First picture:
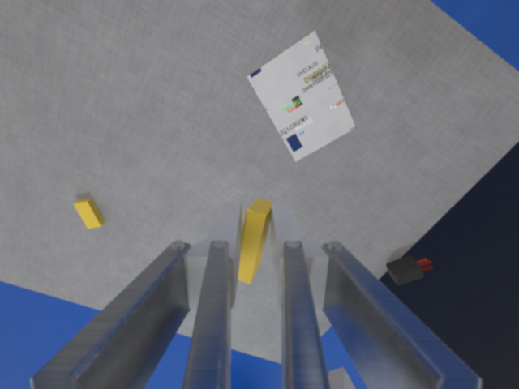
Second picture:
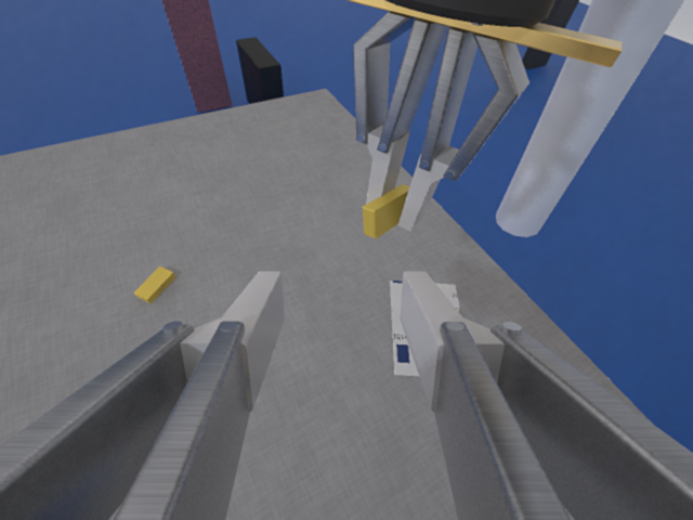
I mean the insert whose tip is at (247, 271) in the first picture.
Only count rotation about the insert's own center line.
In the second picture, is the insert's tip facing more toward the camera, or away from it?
toward

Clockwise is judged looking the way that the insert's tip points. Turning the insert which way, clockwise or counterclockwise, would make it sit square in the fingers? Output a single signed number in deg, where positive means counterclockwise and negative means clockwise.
16

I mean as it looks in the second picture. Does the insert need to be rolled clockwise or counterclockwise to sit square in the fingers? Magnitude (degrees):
clockwise, 16°

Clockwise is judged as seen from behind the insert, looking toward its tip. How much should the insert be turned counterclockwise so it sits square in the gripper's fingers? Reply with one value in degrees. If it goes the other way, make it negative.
16
